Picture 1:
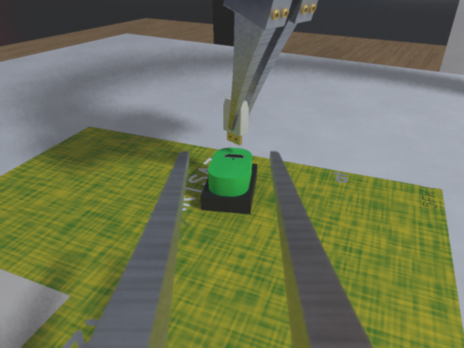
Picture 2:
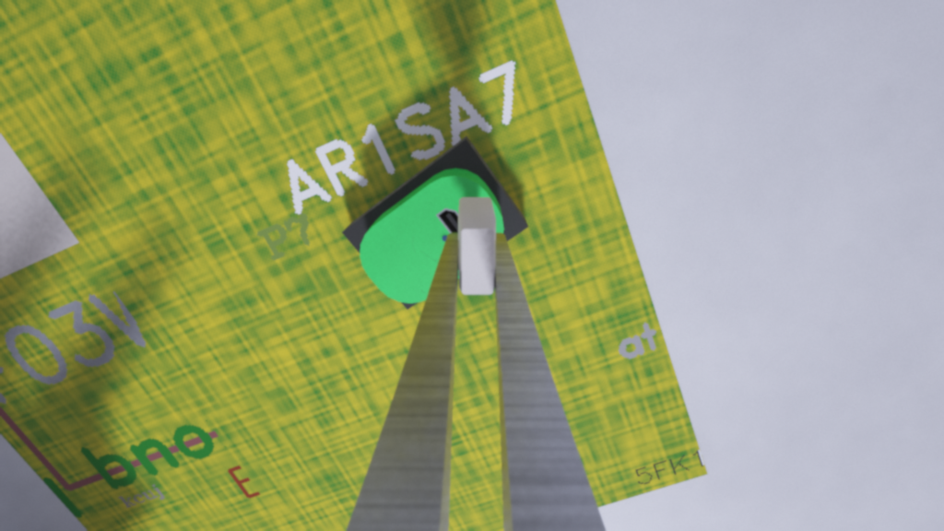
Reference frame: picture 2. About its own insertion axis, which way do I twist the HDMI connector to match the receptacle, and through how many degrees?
Counterclockwise, through 36 degrees.
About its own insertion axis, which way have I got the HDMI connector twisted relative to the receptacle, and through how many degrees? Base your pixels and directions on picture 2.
Clockwise, through 36 degrees.
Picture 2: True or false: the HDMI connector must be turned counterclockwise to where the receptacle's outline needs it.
True
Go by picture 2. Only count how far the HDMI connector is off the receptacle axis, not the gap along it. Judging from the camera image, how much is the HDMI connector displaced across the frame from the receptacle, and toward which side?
5 mm toward the right
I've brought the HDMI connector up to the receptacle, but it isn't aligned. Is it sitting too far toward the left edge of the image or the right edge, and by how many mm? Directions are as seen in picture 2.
The right edge, 5 mm
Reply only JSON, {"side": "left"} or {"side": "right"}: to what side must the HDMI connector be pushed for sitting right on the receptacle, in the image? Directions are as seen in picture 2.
{"side": "left"}
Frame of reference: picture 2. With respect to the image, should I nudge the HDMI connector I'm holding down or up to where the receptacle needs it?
down
